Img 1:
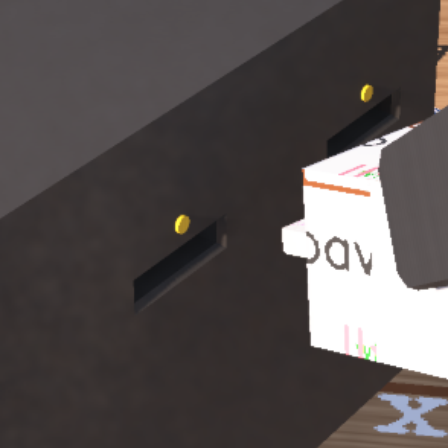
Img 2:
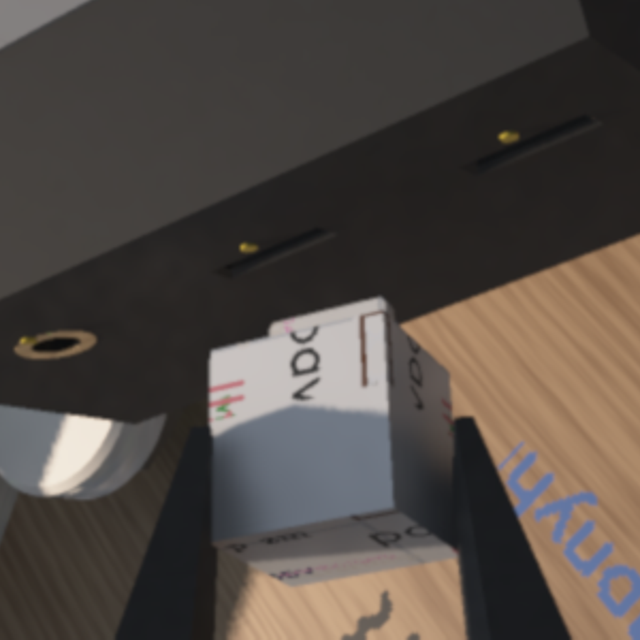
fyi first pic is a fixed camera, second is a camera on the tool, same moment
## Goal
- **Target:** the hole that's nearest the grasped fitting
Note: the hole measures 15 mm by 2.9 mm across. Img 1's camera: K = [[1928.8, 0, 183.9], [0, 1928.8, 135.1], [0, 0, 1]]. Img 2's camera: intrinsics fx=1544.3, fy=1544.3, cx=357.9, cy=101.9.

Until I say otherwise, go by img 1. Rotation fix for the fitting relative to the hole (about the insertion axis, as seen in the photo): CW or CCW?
CCW
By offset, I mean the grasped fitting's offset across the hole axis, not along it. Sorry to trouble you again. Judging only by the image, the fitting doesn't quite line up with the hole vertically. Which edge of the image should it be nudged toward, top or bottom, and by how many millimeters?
Bottom, 9.7 mm
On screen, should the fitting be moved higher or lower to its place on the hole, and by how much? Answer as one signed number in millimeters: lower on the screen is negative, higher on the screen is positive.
-9.7 mm
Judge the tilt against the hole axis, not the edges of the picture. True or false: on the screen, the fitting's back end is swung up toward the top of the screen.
True
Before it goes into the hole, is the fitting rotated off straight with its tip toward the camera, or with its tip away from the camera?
It's rotated with its tip away from the camera.
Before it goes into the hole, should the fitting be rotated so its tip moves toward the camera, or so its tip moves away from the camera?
It should be rotated so its tip moves toward the camera.
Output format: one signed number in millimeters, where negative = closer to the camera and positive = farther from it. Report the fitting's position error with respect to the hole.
4.5
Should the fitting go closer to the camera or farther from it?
Closer
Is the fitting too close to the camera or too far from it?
Too far
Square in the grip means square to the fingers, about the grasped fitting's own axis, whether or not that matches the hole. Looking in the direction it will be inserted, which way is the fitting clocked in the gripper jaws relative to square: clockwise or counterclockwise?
Counterclockwise
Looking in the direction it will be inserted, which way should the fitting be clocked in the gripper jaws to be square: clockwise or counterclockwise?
Clockwise
